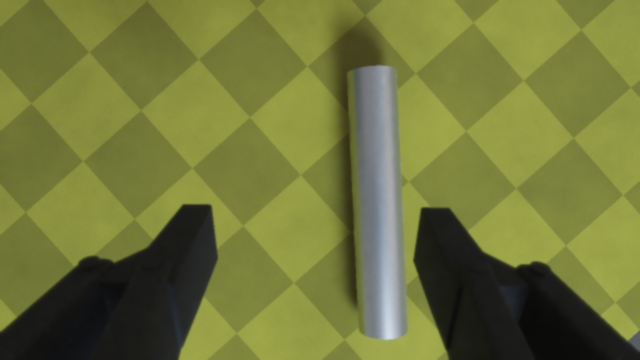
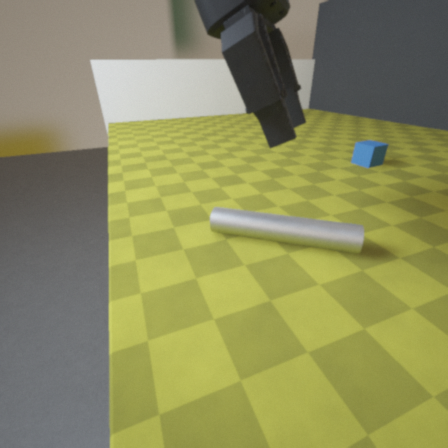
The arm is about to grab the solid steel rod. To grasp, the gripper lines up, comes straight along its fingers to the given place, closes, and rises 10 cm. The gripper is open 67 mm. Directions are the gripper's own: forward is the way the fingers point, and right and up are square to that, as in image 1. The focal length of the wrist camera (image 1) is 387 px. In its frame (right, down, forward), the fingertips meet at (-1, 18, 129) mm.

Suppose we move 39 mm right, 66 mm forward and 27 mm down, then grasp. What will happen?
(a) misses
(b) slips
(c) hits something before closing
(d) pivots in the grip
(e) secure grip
b

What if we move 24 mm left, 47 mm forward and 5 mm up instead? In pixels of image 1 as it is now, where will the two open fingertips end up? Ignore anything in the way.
(185, 162) and (339, 164)

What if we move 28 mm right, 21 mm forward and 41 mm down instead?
(302, 287) and (459, 288)

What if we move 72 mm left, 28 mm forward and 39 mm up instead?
(18, 93) and (208, 96)

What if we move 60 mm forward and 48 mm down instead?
(252, 245) and (379, 246)
